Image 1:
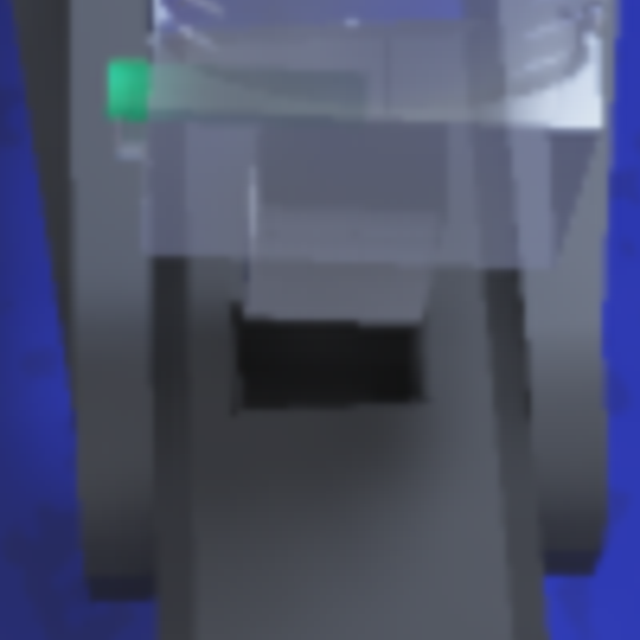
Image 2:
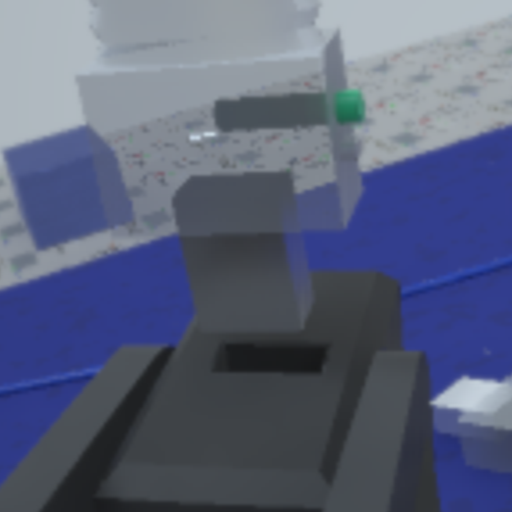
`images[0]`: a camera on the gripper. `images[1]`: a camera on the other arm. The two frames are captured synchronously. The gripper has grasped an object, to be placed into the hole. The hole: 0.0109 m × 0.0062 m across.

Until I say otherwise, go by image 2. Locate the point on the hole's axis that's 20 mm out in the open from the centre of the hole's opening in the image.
(252, 165)

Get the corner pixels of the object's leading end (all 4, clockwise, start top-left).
(218, 307), (312, 305), (300, 332), (203, 333)

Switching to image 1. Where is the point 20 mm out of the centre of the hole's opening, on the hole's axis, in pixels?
(331, 214)

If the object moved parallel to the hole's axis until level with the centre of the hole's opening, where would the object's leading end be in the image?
(331, 312)

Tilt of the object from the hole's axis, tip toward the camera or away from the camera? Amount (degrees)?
toward, 3 deg

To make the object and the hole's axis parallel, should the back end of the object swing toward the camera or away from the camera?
toward

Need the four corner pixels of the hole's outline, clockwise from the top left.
(234, 306), (417, 297), (424, 398), (237, 408)

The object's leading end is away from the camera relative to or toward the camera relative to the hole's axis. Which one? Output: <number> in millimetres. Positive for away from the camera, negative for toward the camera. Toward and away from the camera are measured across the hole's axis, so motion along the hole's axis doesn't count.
2

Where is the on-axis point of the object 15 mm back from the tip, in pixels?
(355, 155)

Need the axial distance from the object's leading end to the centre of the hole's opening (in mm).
5 mm

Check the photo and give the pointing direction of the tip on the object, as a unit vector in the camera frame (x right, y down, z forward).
[-0.11, 0.60, 0.79]

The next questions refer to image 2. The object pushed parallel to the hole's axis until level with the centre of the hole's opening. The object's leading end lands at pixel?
(263, 367)

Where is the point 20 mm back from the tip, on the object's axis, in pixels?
(220, 124)

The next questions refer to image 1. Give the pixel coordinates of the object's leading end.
(332, 278)

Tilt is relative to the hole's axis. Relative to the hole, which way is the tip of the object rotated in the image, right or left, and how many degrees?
Left, 4 degrees

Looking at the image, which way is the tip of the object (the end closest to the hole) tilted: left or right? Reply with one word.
left

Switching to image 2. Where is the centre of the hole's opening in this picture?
(270, 356)

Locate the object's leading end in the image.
(258, 319)

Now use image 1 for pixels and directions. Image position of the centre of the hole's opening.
(328, 352)

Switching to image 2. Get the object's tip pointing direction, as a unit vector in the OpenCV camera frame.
[0.09, 0.94, 0.33]

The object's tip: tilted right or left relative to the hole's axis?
right

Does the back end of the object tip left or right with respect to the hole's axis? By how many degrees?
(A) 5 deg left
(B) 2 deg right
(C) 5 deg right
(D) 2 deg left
A
